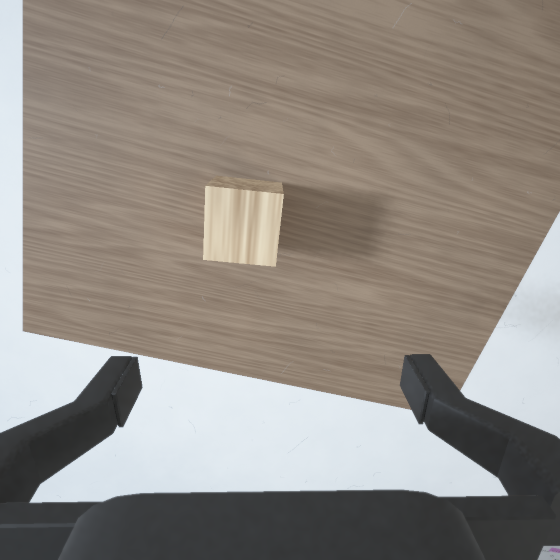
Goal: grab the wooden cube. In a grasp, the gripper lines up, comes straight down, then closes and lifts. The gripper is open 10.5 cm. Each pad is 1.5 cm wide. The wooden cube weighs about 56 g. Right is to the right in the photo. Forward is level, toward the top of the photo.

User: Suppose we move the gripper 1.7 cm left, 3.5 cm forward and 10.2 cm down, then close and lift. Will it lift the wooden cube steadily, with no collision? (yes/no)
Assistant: yes

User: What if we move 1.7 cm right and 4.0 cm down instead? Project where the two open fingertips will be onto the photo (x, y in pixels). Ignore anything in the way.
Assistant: (201, 321) and (410, 321)

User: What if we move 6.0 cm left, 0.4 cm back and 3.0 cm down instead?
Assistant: (35, 340) and (257, 339)

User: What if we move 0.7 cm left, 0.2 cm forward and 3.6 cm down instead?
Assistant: (150, 322) and (365, 321)

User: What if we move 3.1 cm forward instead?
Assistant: (128, 301) and (412, 300)

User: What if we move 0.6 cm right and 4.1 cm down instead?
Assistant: (178, 321) and (386, 320)

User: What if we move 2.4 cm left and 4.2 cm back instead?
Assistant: (99, 450) and (336, 448)

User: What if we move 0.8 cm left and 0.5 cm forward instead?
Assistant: (117, 361) and (382, 359)
